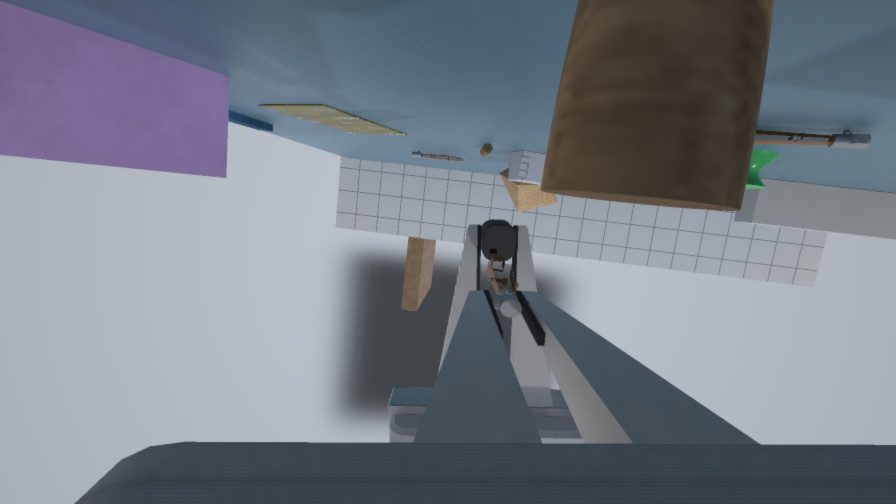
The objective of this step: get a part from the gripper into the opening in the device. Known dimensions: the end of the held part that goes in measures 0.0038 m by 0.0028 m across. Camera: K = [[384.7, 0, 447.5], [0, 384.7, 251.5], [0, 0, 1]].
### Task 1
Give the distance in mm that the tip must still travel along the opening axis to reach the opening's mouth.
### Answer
Unclear from nearly end-on: roughly 5 to 27 mm. A side view would help.

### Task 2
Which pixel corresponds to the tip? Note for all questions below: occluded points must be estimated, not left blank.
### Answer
(495, 256)

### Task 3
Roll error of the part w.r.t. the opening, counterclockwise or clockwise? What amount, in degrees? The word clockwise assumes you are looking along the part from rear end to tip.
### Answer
Unclear from this view: probably between 15.0° clockwise and 20.0° counterclockwise. I'd look again from closer, or from another side.

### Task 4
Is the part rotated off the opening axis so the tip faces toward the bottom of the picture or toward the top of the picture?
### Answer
Up

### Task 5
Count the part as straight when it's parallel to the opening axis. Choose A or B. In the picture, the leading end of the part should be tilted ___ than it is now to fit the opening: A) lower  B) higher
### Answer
A

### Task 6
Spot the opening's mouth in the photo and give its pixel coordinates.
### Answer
(493, 251)

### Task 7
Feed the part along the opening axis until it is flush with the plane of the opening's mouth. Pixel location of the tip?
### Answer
(493, 251)

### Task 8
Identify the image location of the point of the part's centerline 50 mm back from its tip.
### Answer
(506, 292)

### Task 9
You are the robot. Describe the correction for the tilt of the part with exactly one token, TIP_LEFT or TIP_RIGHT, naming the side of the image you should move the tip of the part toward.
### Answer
TIP_LEFT

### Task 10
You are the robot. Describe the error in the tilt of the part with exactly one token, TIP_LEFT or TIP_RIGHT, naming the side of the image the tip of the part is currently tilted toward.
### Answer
TIP_RIGHT

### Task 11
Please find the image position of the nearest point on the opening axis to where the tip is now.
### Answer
(495, 255)

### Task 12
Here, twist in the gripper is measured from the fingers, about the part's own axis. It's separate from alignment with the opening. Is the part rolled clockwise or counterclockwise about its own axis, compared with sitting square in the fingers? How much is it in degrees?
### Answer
Unclear from this view: somewhere between 26.0° clockwise and 9.0° counterclockwise. A closer look or another angle would help.

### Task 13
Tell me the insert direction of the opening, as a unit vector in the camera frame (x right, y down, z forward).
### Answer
[0.00, -0.23, 0.97]

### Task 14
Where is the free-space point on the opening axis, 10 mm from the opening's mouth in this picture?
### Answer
(495, 255)

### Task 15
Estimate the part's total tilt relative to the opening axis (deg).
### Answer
3.5°
